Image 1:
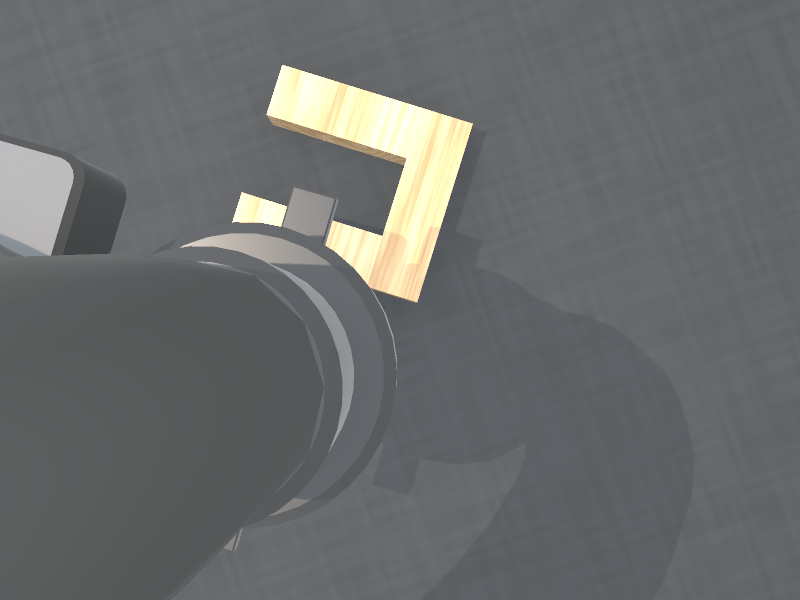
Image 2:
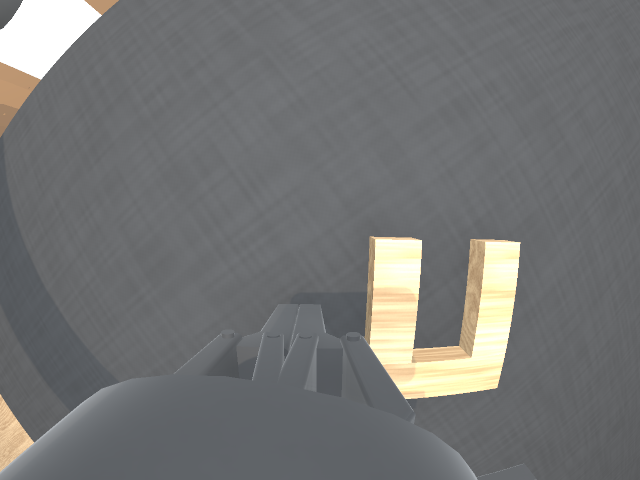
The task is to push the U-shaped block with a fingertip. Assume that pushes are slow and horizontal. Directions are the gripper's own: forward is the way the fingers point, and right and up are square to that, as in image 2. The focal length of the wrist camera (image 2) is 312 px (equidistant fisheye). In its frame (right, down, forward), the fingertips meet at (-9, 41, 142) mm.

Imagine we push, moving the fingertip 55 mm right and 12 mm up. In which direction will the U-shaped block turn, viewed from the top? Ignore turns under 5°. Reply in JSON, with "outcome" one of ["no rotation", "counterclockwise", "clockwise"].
{"outcome": "clockwise"}
